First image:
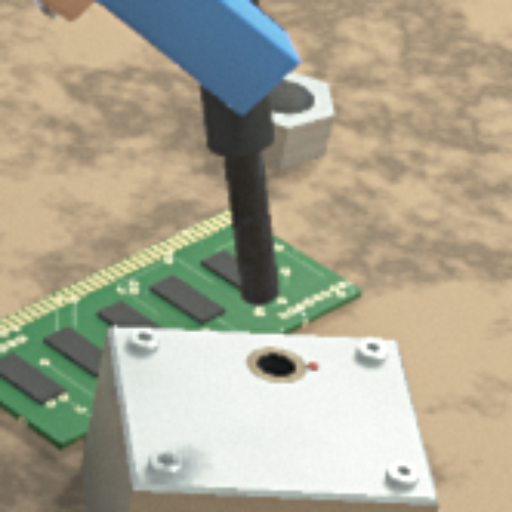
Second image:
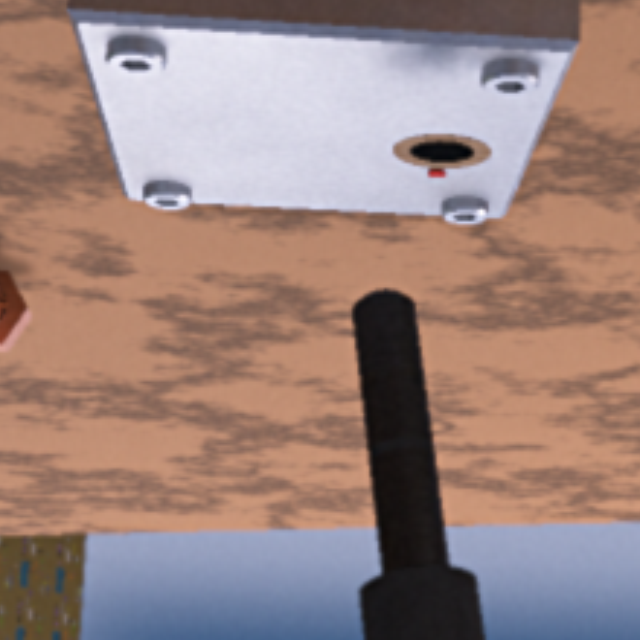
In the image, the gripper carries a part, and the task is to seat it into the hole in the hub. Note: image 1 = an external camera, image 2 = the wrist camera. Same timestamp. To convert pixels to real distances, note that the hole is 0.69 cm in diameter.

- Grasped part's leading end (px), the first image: [261, 299]
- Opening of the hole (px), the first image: [276, 365]
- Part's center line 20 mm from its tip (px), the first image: [247, 194]
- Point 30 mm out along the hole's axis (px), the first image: [309, 221]
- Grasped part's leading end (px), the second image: [382, 300]
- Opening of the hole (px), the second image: [442, 151]
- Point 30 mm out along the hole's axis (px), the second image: [435, 433]
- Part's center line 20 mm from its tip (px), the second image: [405, 486]
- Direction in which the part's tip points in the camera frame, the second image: [-0.12, -0.90, 0.43]
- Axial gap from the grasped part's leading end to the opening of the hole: 18.1 mm
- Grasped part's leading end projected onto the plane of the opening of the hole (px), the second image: [387, 125]
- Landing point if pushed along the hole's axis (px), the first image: [241, 385]

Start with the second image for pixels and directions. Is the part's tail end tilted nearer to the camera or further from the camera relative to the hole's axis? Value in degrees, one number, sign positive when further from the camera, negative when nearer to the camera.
-15

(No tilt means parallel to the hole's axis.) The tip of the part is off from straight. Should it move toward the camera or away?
toward

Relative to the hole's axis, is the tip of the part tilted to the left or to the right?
Left

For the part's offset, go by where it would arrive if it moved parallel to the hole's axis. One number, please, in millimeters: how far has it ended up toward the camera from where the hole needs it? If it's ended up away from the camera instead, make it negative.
+7.0 mm
